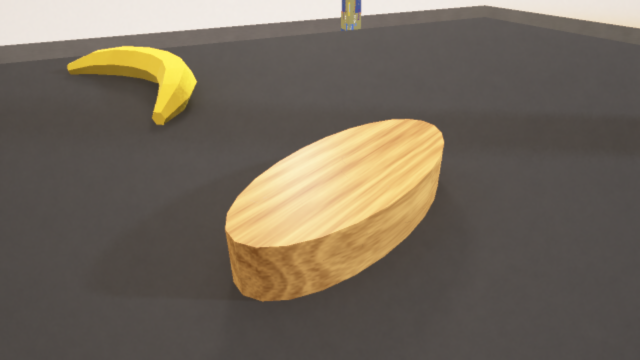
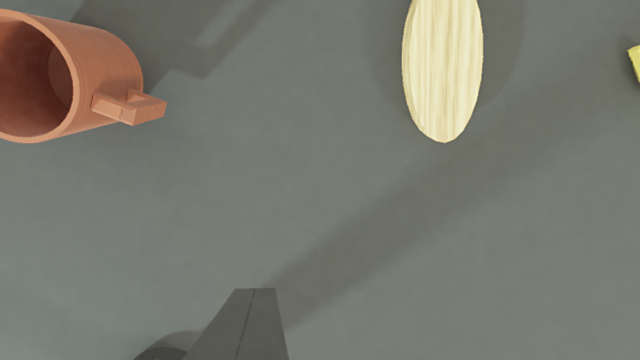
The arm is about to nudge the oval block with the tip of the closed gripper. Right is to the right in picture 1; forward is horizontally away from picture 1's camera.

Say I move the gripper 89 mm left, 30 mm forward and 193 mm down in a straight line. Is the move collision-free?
Yes.
